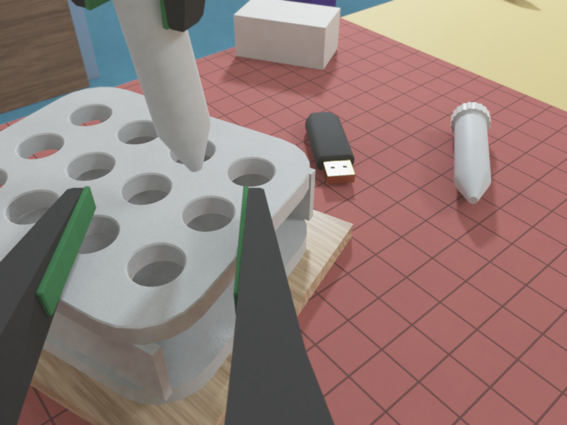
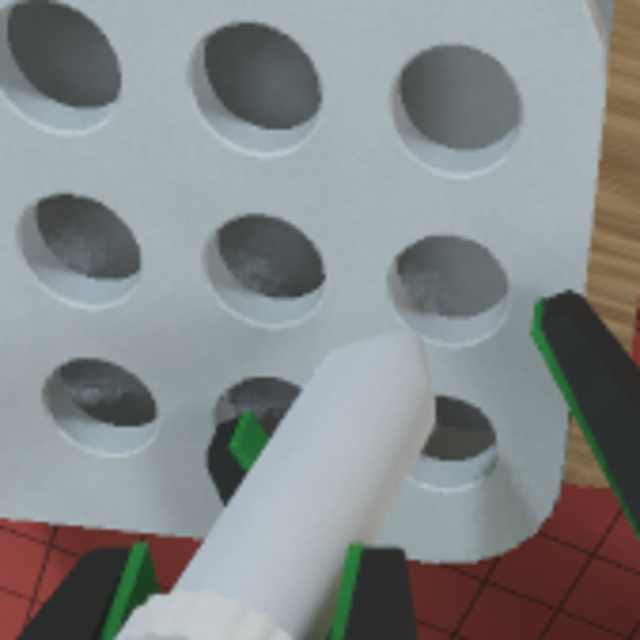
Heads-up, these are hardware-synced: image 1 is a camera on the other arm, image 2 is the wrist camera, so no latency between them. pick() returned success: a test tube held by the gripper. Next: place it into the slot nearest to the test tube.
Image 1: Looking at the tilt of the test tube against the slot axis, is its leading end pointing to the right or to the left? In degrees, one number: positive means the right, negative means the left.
7.7
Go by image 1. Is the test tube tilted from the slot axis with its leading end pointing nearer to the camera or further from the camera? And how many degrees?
nearer, 5.5 degrees
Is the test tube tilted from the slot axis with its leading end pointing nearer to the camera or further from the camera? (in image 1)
nearer
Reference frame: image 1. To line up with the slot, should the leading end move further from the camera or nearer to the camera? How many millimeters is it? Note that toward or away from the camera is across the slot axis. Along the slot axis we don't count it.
nearer, 3 mm
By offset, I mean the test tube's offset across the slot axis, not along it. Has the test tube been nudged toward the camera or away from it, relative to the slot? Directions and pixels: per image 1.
Away from it
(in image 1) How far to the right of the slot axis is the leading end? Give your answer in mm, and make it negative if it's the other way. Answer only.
-2
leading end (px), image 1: [196, 168]
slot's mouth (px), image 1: [208, 212]
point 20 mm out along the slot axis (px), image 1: [201, 155]
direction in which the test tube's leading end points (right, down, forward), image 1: [0.15, 0.79, 0.60]
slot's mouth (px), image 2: [448, 292]
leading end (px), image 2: [408, 341]
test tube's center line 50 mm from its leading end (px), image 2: [248, 618]
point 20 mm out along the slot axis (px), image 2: [428, 379]
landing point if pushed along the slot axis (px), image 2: [423, 282]
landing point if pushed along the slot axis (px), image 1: [201, 207]
